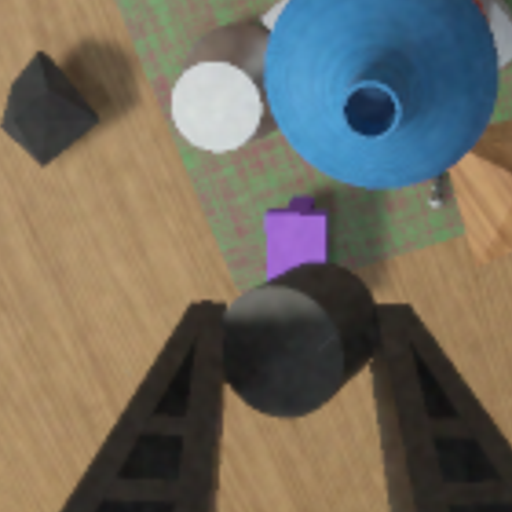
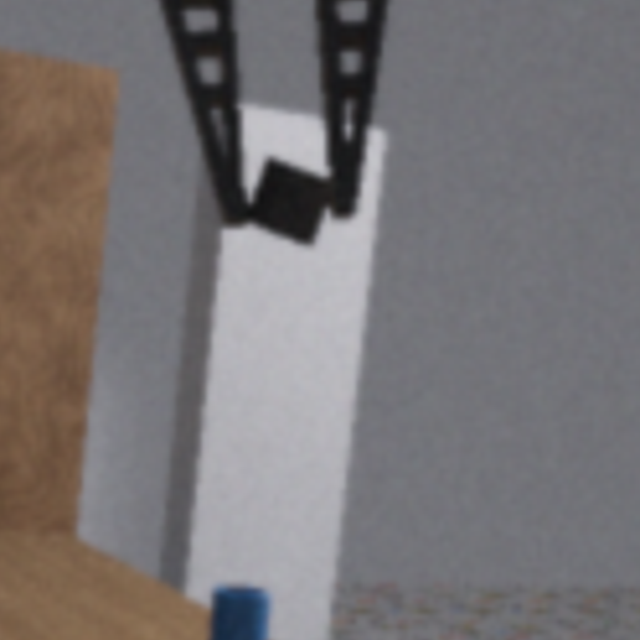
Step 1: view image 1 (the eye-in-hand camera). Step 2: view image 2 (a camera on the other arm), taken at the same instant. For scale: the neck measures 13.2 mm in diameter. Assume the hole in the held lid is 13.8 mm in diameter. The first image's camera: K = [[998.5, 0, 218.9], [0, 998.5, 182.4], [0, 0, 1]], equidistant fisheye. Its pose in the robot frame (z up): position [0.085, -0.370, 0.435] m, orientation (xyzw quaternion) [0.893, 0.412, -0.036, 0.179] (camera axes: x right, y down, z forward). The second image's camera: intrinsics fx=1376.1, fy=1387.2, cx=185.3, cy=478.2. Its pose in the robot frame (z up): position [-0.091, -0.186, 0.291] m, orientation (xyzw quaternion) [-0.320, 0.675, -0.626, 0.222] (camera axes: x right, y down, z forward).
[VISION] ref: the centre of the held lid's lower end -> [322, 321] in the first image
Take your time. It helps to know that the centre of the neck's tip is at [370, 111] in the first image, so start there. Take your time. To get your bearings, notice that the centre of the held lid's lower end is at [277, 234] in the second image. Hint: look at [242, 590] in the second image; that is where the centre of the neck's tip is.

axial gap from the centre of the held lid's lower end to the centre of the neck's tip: 78.9 mm
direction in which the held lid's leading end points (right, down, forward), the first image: [0.44, -0.13, 0.89]
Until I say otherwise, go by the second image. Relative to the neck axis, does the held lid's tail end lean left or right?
right
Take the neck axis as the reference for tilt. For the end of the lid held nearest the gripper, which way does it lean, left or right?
right
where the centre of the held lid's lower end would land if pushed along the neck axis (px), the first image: [365, 164]
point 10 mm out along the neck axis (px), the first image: [366, 122]
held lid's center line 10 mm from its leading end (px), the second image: [293, 191]
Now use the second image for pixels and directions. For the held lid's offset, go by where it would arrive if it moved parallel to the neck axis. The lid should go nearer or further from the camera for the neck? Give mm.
Nearer, 11.5 mm.
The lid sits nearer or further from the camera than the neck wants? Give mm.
Further, 11.5 mm.
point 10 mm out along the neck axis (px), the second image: [247, 546]
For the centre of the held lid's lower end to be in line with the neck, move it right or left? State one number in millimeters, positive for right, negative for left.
0.7
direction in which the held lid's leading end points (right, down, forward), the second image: [-0.35, 0.91, 0.24]
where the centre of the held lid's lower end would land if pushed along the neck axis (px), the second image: [240, 580]
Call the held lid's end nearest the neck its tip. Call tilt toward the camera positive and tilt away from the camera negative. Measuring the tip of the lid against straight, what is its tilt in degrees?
-7°
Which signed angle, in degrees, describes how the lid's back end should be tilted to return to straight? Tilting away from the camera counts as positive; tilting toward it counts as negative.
+7°
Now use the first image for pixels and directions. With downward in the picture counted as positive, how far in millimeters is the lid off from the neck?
+11.5 mm
